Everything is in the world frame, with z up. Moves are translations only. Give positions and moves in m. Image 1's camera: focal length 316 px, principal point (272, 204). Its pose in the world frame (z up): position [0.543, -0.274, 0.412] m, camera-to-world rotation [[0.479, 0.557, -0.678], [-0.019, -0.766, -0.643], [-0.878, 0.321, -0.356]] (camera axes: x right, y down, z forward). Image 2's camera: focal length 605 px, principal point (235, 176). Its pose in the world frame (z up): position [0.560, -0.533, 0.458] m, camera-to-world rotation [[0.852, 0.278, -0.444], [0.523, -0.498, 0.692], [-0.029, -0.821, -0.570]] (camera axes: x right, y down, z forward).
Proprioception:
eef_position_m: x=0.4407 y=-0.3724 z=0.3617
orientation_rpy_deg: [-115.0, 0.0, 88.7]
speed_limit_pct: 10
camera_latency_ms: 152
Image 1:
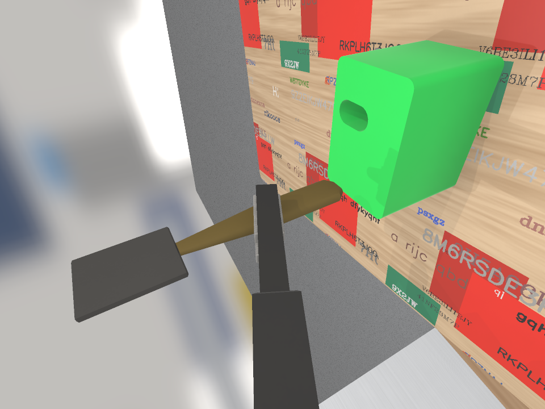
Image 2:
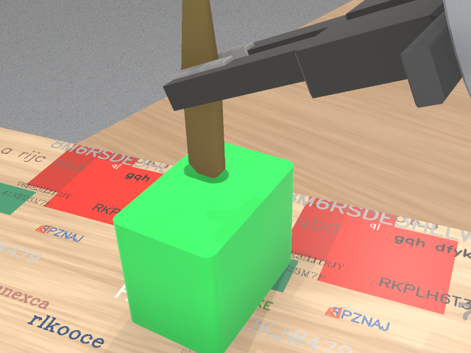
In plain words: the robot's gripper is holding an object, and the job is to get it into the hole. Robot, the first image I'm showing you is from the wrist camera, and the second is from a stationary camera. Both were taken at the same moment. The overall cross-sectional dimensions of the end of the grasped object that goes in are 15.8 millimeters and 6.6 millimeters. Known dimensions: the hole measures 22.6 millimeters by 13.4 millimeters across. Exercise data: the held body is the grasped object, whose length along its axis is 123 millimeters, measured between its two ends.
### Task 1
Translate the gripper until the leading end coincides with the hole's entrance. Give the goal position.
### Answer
x=0.4208 y=-0.3459 z=0.3397
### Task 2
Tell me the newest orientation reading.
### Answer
[-115.0, 0.0, 88.7]
